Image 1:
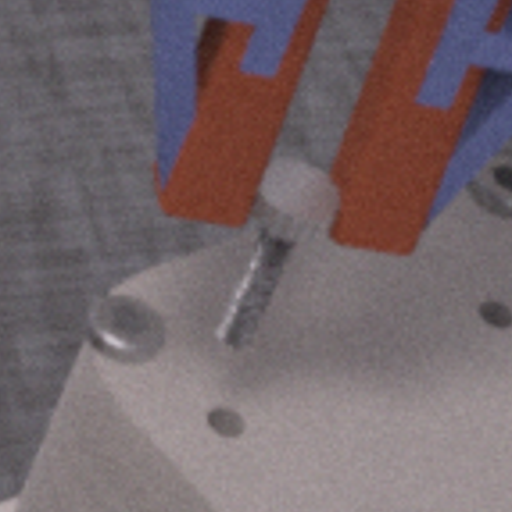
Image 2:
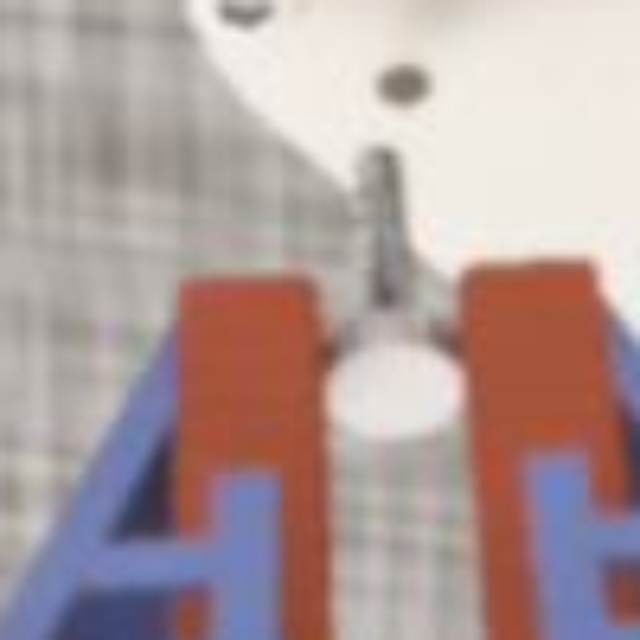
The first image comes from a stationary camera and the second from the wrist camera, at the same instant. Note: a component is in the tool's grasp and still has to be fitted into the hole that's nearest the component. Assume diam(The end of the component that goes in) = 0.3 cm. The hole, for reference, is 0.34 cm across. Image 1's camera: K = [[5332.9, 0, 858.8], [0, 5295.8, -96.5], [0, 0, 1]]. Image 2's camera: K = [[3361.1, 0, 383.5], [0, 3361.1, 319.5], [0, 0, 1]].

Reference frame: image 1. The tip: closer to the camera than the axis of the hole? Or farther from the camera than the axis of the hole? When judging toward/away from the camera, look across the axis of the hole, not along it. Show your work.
Image 1: tip at (233, 336), hole at (226, 422)
Image 2: tip at (377, 162), hole at (404, 86)
Let g be the gap along the axis, d the offset away from image 1's camera, and s the offset to the right in image 1
s ≈ -2.3 mm
In image 1 it looks 6.7 mm out along the axis: 0.75 g + 0.66 d = 6.7
In image 2 it looks 4.0 mm out along the axis: 0.68 g - 0.68 d + 0.27 s = 4.0
Solving: g = 7.9 mm, d = 1.1 mm
Final answer: farther
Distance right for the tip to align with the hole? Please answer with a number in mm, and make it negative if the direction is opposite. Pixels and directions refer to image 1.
2.3
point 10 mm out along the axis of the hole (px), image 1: (263, 337)
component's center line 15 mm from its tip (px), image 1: (292, 205)
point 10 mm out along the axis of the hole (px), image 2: (412, 211)
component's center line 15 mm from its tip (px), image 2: (392, 366)
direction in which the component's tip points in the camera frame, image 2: [-0.05, -0.73, 0.69]
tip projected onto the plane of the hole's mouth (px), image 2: (371, 63)
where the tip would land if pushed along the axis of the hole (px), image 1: (204, 403)
